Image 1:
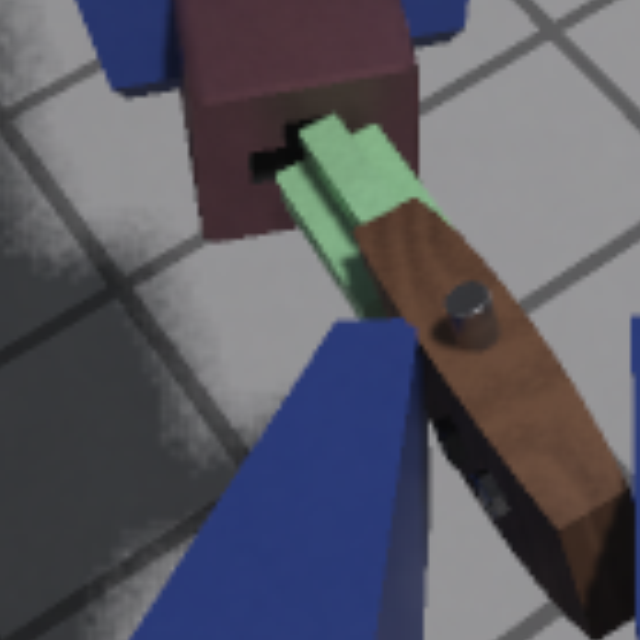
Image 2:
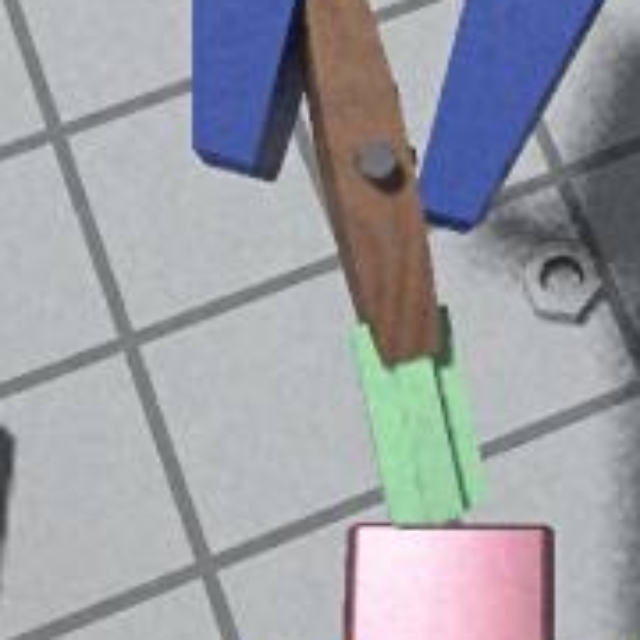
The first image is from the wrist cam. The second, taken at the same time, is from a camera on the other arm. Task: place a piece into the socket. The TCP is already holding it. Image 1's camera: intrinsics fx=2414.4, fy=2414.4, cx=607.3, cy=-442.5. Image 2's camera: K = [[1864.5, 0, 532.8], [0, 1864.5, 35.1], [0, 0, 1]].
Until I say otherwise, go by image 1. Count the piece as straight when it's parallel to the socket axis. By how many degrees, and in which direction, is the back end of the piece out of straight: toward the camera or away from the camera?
14°, toward the camera
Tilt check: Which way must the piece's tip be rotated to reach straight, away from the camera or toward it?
The tip must be rotated 14° toward the camera.
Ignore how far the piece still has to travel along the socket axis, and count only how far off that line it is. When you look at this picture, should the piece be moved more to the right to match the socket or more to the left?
left
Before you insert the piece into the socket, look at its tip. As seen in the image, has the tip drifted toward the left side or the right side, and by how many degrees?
The left side, 14 degrees
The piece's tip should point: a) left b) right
b
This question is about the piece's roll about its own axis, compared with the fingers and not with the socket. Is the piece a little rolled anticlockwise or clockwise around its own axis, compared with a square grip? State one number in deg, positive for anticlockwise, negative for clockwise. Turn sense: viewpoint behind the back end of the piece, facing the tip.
12
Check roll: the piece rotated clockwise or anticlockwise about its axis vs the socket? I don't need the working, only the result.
Anticlockwise
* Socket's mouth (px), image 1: (310, 158)
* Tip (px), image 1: (329, 163)
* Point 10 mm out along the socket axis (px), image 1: (335, 285)
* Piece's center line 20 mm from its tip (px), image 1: (457, 346)
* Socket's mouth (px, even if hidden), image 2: (455, 533)
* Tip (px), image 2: (440, 514)
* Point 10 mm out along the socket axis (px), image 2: (457, 396)
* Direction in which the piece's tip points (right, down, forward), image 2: [0.22, 0.97, -0.08]
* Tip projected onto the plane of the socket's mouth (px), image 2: (439, 532)
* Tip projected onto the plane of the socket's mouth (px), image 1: (326, 147)
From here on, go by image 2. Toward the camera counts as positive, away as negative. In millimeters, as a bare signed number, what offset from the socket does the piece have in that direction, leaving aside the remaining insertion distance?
1
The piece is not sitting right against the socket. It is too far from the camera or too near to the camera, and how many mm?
Too near to the camera, by 1 mm.
